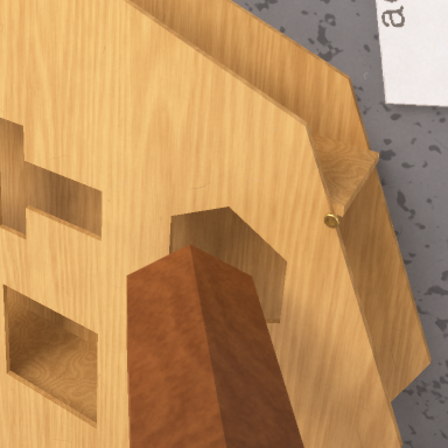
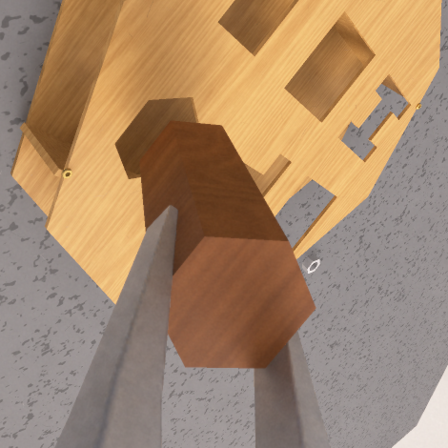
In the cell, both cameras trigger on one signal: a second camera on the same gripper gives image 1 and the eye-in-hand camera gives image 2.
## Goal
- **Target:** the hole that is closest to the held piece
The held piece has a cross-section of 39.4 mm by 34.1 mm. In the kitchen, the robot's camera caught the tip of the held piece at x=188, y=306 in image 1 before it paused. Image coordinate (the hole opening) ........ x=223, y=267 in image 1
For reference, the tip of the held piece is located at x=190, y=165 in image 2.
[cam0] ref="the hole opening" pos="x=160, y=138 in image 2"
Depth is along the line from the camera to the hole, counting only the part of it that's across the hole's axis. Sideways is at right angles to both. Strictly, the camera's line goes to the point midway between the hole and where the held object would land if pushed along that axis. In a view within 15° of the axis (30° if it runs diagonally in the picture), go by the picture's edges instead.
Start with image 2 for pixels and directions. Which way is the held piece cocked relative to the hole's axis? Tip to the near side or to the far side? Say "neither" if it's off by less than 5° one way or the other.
far side

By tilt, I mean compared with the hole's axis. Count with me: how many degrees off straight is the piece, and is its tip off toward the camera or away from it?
32 degrees, away from the camera.
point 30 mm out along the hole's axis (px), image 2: x=202, y=180

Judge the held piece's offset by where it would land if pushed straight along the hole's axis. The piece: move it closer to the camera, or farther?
Closer

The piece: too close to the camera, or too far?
Too far
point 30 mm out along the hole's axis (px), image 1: x=174, y=328

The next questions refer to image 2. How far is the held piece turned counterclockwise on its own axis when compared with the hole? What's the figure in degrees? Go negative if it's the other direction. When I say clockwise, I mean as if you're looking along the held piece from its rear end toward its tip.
+3

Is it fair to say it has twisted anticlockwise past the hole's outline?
Yes
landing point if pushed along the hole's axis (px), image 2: x=163, y=138
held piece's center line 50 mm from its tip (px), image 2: x=209, y=222
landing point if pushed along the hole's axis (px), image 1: x=220, y=268
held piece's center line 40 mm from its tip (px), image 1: x=206, y=423

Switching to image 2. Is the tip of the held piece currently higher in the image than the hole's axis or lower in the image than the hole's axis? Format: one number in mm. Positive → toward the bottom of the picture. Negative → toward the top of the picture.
-0.9

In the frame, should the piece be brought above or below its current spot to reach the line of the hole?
Below

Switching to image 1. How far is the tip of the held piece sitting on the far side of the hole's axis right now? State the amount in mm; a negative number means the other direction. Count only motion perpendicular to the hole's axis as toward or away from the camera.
+1.1

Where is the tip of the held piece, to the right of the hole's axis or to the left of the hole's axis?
left

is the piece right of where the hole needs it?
no
